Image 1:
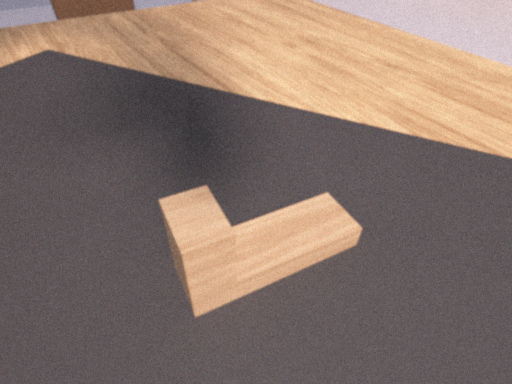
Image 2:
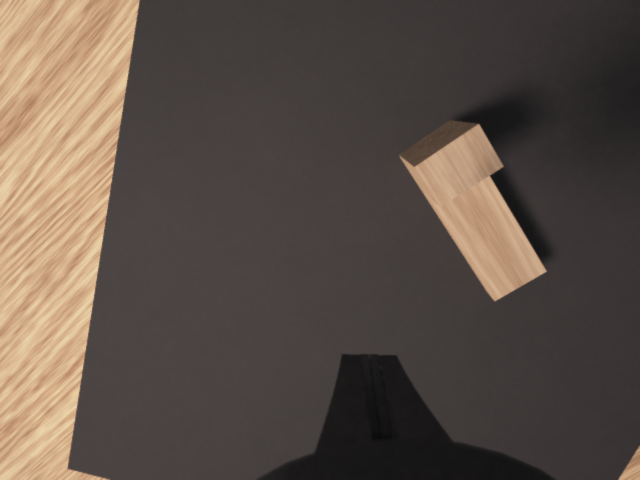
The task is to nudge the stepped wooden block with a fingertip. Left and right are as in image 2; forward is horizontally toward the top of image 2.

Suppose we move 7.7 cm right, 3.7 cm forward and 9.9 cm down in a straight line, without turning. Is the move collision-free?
Yes.
